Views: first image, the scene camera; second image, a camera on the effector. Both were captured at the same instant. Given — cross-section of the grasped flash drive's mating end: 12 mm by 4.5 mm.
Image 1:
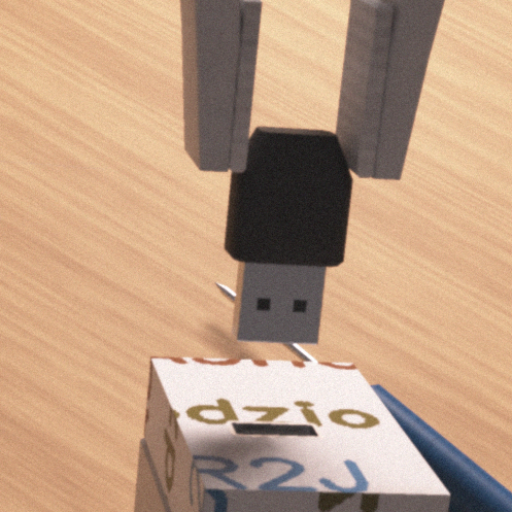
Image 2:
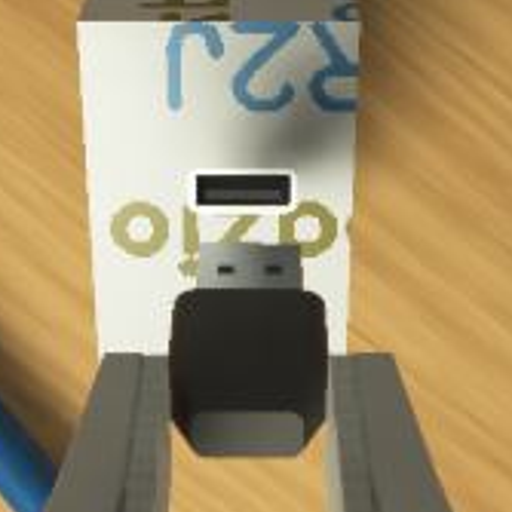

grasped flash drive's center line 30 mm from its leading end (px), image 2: [247, 433]
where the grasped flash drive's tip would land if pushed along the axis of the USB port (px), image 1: [265, 424]
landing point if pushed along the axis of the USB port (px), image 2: [250, 204]
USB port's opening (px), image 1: [274, 429]
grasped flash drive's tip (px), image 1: [274, 339]

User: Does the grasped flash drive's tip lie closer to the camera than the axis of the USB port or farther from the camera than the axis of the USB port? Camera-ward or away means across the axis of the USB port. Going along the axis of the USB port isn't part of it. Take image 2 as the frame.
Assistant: farther

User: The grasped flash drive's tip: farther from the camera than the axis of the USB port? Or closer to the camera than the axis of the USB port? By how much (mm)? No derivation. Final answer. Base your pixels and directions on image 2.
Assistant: farther, 2.0 mm
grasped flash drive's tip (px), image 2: [250, 257]
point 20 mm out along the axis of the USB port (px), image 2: [241, 273]
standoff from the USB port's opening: 13.2 mm
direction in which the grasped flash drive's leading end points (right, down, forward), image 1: [-0.07, 0.96, 0.25]
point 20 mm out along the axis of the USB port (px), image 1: [289, 299]
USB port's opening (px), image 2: [242, 190]
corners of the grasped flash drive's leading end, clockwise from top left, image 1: [230, 333], [311, 337], [318, 345], [236, 341]
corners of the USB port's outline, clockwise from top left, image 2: [193, 174], [291, 174], [290, 207], [194, 207]

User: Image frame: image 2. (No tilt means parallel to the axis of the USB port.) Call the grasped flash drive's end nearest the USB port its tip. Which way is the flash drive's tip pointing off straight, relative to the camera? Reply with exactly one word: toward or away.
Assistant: toward

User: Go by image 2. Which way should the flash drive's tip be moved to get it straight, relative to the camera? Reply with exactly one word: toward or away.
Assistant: away

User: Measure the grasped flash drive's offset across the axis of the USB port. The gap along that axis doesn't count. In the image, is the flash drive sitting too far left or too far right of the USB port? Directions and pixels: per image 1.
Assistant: Left

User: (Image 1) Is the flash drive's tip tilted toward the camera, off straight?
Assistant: Yes.

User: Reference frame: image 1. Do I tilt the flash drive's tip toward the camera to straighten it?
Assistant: No.

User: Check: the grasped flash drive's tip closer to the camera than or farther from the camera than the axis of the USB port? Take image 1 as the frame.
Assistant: farther

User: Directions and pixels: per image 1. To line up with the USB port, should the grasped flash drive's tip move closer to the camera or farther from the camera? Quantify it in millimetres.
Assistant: closer, 1.7 mm
